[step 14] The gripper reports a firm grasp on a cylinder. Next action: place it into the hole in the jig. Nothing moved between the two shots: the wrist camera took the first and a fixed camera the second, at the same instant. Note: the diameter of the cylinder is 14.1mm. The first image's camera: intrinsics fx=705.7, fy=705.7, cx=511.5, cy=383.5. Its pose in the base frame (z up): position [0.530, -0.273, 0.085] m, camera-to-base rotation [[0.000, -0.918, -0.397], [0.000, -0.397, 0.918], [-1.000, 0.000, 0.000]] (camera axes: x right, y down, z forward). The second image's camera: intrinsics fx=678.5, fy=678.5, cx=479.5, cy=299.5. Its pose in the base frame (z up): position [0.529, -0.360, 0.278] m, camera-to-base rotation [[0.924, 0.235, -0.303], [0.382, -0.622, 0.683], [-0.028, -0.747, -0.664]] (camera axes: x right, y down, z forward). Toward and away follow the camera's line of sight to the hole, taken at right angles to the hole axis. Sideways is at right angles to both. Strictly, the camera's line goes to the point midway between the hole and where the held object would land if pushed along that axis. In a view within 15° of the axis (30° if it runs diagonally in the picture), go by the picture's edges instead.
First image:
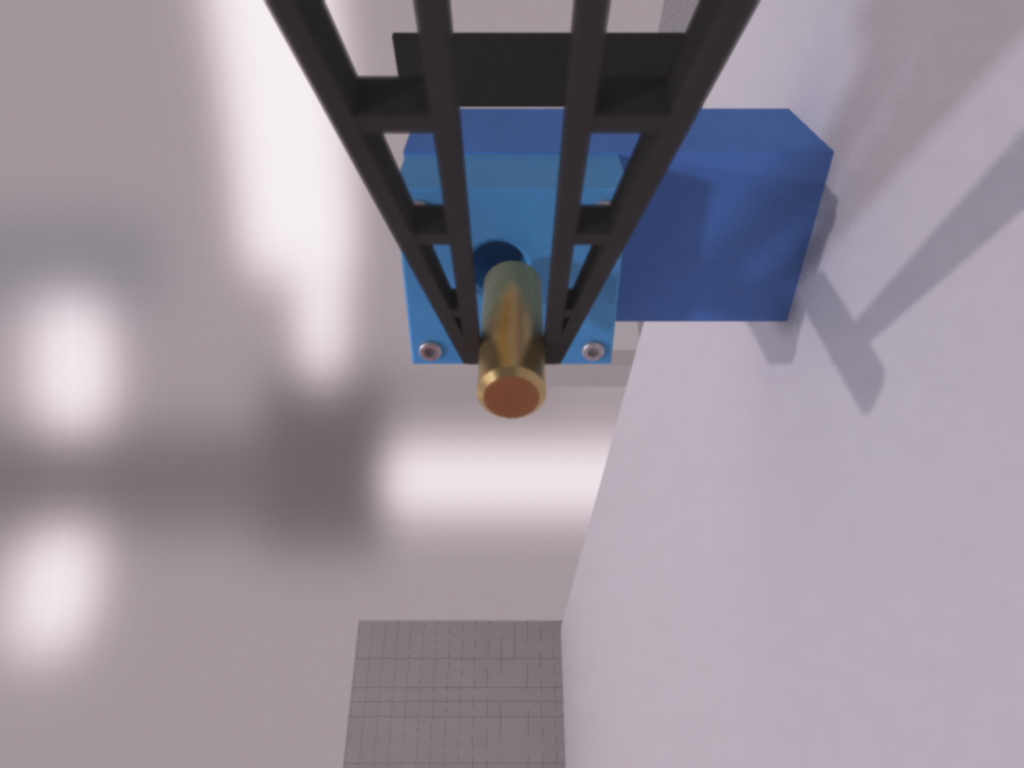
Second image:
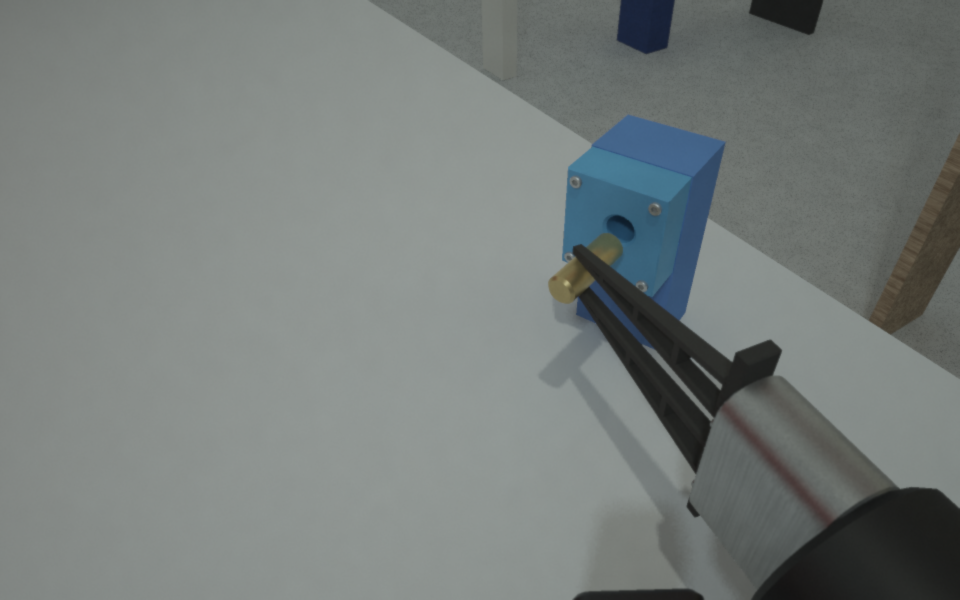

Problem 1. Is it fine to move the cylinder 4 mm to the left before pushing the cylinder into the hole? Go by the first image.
No. Swing the cylinder's back end 3 deg toward the viewer, pivoting on its tip. Then make that move, and push it straight in.
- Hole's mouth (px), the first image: (497, 270)
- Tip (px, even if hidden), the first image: (512, 283)
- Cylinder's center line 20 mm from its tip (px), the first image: (512, 330)
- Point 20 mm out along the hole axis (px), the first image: (496, 311)
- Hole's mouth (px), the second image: (618, 230)
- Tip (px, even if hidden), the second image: (611, 244)
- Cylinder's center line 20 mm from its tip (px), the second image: (588, 265)
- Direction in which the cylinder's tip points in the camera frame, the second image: [0.64, -0.52, 0.57]
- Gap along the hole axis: 7 mm
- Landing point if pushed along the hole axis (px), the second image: (618, 237)
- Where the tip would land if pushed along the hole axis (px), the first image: (512, 269)
